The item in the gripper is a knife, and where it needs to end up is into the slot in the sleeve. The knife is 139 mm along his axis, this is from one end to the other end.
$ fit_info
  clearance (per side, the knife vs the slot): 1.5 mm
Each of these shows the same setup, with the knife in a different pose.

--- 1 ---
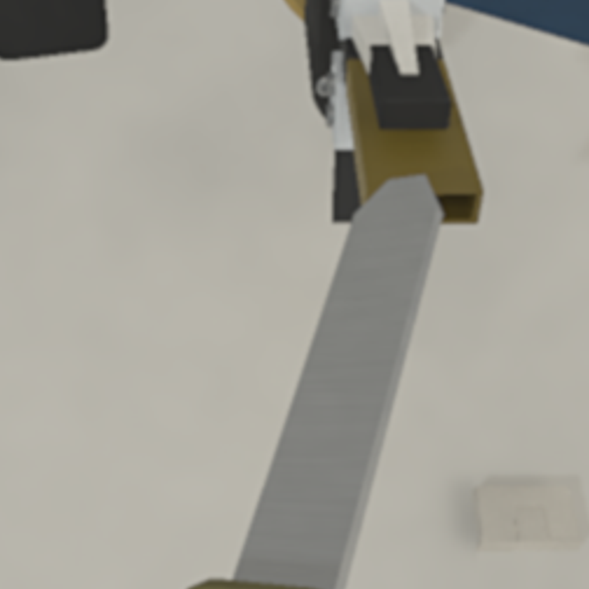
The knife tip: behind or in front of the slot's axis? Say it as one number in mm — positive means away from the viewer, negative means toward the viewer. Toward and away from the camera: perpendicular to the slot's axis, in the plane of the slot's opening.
-9
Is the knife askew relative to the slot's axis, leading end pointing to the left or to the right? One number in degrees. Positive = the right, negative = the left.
20.2
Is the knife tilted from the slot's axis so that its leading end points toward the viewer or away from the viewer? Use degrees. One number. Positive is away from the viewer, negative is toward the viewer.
-6.3
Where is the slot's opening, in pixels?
x=423, y=207
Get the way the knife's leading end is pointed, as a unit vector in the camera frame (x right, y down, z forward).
[0.29, -0.75, 0.59]

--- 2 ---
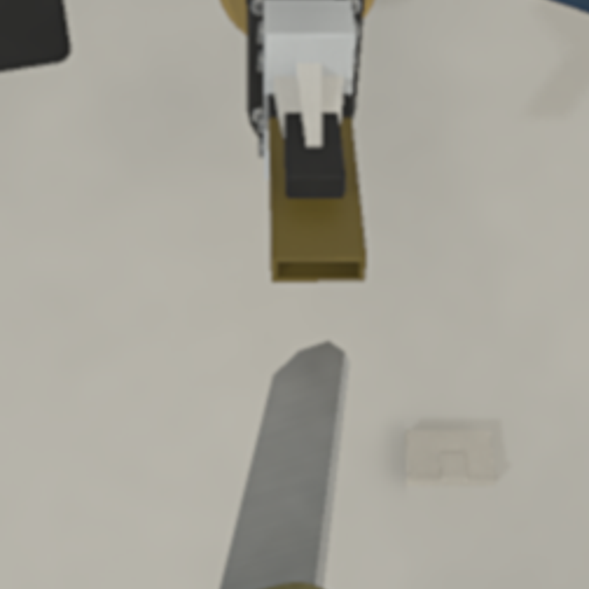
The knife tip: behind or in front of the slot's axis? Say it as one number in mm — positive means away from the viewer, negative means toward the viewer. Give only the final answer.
-2
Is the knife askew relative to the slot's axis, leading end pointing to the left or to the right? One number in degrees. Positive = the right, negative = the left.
6.6
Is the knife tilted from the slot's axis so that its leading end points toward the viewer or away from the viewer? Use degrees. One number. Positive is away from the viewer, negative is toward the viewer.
24.3
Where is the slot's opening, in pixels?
x=318, y=270
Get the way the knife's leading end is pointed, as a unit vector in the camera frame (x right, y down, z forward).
[0.12, -0.41, 0.90]
